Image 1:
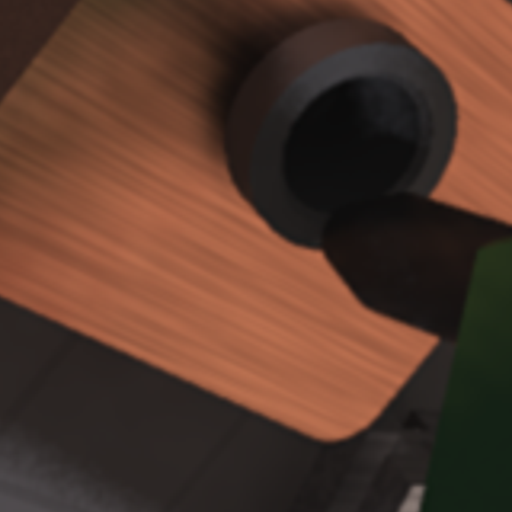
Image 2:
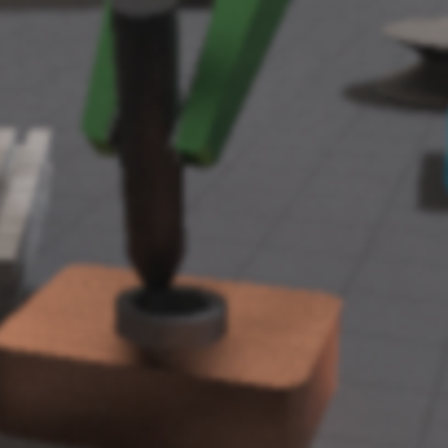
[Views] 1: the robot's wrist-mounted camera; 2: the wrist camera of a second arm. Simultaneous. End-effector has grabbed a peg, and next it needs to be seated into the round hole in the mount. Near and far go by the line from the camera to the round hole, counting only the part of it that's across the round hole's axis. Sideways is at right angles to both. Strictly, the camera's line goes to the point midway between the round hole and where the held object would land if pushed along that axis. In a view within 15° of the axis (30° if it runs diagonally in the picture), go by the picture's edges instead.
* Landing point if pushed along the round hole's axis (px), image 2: x=157, y=286
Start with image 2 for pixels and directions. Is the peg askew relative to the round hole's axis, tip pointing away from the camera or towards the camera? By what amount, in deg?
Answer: Away, 18.1 degrees
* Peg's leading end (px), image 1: x=349, y=236
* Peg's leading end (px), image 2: x=157, y=280
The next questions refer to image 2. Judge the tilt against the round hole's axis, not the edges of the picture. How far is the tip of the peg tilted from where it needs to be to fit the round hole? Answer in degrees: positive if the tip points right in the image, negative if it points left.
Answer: +3.3°
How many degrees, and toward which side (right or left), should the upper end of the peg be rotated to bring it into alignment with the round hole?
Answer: 3.3° to the right
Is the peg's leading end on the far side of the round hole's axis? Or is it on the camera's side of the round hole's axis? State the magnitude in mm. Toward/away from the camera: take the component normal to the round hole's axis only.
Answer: Far side, 6.9 mm
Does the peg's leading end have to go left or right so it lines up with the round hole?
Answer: Right
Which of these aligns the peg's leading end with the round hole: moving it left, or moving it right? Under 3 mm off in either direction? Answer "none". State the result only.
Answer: none
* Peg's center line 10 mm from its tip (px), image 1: x=429, y=265
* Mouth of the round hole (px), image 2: x=170, y=301
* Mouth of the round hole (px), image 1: x=357, y=150
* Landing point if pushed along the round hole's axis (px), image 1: x=343, y=230
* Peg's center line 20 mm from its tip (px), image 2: x=152, y=181
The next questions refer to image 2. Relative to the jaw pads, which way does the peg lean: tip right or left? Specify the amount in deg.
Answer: Left, 3.8 degrees
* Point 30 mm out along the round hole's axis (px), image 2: x=176, y=121
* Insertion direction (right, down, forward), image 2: [0.01, 0.94, 0.35]
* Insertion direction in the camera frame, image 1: [-0.54, -0.52, 0.66]
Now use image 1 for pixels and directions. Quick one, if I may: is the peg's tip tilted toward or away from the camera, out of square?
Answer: Away
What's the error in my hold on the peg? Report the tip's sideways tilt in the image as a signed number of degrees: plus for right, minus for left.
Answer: -17.8°
